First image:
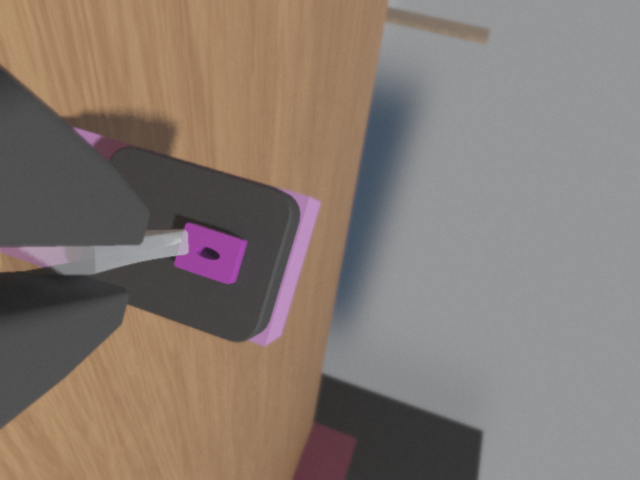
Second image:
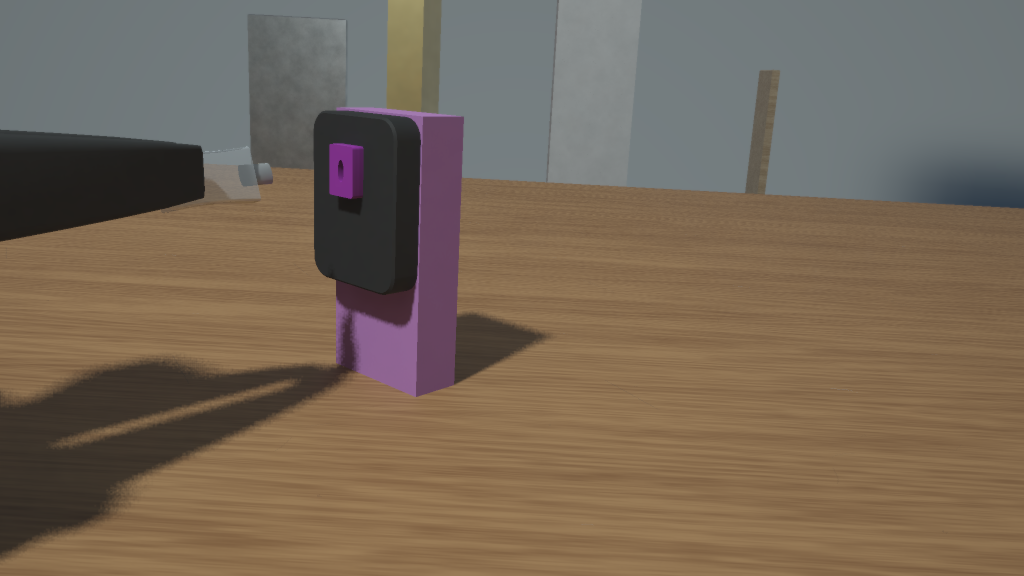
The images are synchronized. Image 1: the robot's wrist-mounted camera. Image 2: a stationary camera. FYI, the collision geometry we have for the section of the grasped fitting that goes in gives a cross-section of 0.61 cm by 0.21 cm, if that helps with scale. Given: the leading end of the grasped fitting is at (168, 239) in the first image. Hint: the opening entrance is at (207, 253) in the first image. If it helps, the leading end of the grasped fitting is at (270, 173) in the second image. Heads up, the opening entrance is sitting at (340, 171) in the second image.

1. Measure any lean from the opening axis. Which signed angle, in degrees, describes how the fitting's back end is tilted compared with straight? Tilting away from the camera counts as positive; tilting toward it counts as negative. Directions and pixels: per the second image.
-5°
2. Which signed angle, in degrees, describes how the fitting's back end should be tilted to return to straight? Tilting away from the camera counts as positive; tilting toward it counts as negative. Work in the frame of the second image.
+5°
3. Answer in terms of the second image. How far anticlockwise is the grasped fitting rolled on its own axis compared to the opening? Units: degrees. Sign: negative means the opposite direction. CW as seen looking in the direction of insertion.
+18
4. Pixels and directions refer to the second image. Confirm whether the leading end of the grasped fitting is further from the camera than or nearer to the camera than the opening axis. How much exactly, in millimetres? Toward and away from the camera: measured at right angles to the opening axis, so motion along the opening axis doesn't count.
further, 3.1 mm
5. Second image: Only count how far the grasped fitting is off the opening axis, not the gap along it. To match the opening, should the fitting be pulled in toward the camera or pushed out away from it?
Pulled in
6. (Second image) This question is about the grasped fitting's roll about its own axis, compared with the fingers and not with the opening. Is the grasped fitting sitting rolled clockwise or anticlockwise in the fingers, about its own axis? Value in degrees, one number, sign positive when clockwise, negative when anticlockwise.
-16
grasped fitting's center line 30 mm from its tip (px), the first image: (66, 254)
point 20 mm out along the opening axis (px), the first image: (169, 254)
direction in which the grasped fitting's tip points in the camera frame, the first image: [0.22, -0.07, 0.97]
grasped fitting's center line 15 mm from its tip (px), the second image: (224, 177)
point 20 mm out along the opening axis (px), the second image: (283, 174)
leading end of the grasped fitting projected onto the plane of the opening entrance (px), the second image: (334, 170)
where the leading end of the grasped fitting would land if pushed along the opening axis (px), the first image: (211, 241)
